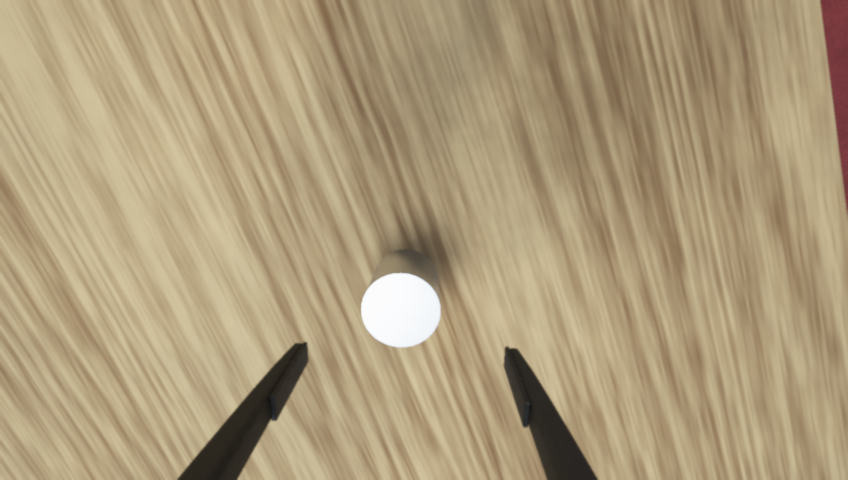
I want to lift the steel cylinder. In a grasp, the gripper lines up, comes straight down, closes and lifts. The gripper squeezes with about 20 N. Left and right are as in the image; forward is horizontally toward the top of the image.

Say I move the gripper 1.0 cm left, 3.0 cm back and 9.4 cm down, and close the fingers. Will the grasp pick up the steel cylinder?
No.

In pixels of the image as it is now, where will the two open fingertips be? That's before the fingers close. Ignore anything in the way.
(339, 318) and (458, 321)
